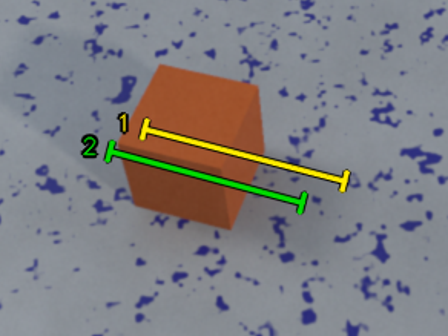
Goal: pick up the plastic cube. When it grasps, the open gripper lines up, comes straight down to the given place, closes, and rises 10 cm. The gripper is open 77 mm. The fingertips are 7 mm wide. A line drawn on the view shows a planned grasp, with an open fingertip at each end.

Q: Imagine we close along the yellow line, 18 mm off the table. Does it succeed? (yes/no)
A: yes
